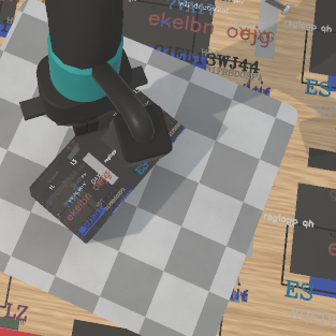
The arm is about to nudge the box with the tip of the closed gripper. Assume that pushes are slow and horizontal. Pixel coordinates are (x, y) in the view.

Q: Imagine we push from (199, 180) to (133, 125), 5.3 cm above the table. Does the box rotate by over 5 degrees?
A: Yes
